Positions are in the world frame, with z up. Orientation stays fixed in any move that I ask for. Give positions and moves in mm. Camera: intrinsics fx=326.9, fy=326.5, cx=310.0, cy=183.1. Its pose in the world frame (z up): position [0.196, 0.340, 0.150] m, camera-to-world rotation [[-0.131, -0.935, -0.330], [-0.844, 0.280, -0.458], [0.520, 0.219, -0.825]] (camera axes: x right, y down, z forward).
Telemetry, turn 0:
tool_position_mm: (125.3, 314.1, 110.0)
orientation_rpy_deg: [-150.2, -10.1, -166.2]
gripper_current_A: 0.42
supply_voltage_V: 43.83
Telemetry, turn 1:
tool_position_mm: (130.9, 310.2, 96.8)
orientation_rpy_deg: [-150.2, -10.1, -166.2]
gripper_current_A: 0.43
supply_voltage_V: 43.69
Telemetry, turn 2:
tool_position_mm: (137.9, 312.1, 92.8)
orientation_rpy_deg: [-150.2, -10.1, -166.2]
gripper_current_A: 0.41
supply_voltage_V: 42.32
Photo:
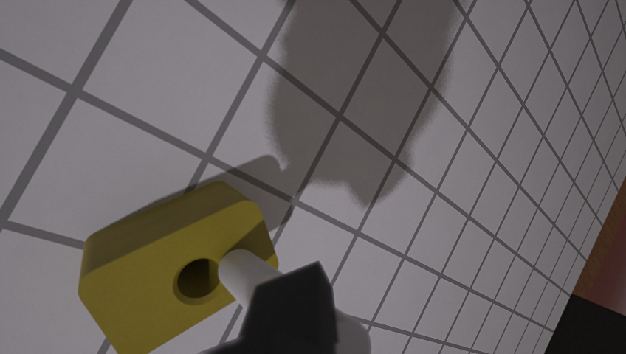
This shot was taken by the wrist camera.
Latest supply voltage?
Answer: 42.32 V

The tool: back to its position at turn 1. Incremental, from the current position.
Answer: (-7.0, -1.9, 4.0)

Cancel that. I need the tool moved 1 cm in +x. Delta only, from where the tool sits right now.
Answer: (10.0, 0.0, 0.0)
